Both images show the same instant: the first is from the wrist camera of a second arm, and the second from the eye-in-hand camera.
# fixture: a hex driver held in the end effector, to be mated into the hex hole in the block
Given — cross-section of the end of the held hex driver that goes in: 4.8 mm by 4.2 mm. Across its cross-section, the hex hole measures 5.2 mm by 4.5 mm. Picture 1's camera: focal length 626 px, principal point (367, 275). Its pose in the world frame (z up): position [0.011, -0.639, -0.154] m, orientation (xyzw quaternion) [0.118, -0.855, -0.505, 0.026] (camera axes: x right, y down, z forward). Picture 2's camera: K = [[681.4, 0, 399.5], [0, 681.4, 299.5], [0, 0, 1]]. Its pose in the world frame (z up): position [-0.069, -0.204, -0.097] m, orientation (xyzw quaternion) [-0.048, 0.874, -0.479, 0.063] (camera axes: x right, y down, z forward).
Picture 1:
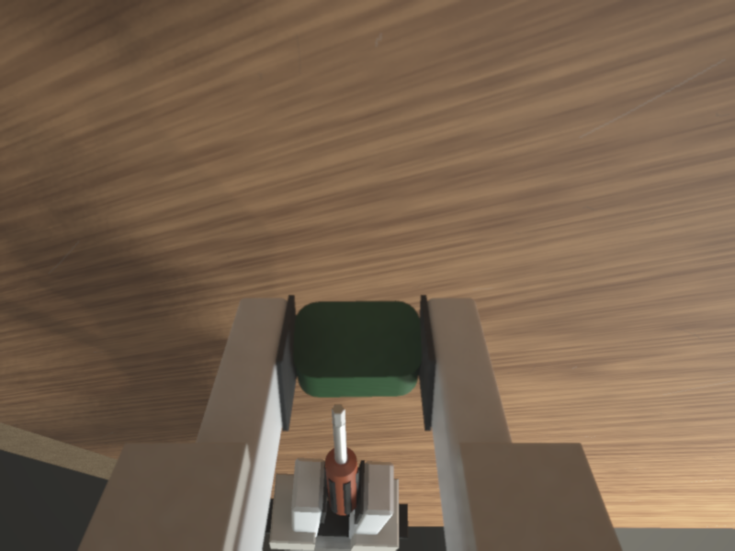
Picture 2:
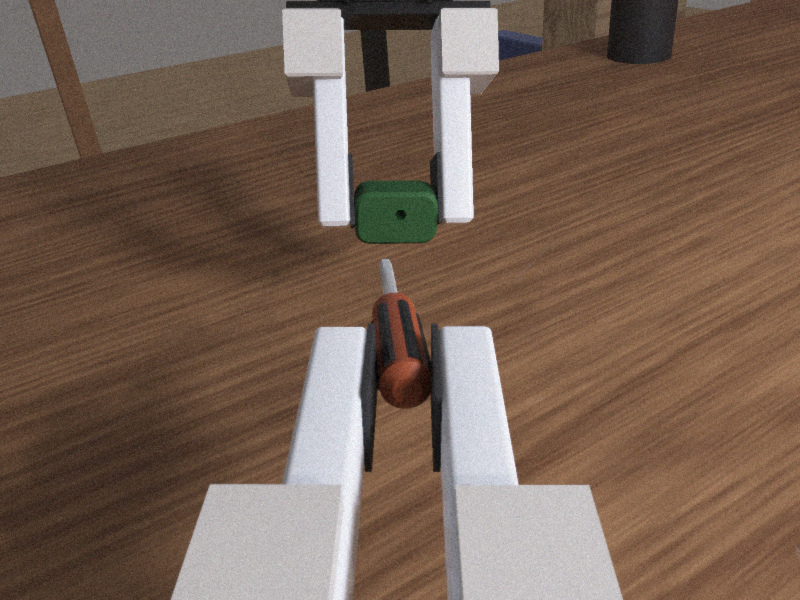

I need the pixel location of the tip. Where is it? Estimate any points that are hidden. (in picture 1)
(338, 409)

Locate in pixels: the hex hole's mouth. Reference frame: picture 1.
(363, 368)

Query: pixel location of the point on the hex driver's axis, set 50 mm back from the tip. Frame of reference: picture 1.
(341, 464)

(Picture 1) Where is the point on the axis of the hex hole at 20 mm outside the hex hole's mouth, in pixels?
(363, 393)

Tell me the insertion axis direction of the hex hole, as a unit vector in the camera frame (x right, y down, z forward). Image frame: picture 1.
[0.01, -0.53, -0.85]

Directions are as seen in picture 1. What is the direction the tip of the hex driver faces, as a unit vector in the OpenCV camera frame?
[0.01, -0.63, -0.77]

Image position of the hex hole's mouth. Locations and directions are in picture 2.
(400, 215)

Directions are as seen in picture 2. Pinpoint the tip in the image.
(385, 263)

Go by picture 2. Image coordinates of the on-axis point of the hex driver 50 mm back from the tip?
(394, 316)

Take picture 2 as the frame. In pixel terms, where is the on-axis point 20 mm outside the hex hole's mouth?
(404, 233)

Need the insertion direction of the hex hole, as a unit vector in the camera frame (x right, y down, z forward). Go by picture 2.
[-0.08, -0.49, 0.87]

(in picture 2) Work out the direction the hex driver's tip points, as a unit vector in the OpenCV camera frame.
[-0.08, -0.37, 0.92]

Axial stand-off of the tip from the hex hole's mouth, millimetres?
41.8 mm

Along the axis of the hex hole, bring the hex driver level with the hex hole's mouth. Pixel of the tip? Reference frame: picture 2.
(379, 220)

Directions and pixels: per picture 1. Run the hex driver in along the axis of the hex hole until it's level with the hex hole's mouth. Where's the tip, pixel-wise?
(333, 360)

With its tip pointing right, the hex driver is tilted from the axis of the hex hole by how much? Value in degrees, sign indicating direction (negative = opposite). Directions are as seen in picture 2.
-1

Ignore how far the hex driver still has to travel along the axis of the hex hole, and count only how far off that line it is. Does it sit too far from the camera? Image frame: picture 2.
Yes.

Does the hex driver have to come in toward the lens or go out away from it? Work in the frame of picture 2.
in

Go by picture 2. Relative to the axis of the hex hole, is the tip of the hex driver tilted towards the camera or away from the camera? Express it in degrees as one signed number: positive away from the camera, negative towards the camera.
7

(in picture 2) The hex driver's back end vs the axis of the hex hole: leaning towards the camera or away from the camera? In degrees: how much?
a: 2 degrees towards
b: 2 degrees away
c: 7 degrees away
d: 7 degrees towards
d

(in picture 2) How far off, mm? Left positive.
9.3 mm

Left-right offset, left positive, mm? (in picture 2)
9.3 mm

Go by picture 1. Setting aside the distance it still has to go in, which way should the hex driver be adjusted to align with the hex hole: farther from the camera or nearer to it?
Nearer

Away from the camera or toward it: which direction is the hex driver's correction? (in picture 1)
Toward the camera.

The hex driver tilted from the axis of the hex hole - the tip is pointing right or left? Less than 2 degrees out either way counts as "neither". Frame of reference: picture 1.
neither
